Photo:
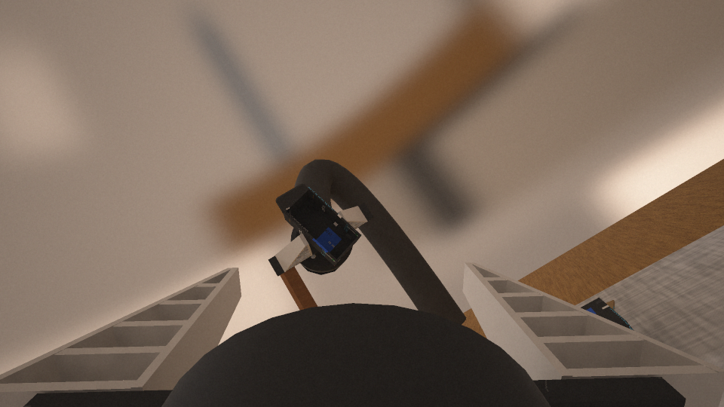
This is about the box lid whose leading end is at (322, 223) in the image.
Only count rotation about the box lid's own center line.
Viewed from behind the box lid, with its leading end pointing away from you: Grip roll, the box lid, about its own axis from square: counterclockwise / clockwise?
Clockwise
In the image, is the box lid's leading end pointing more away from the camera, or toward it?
Toward
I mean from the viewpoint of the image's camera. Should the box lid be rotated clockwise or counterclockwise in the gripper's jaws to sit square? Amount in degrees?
16 degrees clockwise
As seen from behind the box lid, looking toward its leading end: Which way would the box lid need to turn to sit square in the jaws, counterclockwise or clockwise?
Counterclockwise
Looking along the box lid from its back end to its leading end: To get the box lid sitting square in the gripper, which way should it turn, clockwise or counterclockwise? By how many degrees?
16 degrees counterclockwise
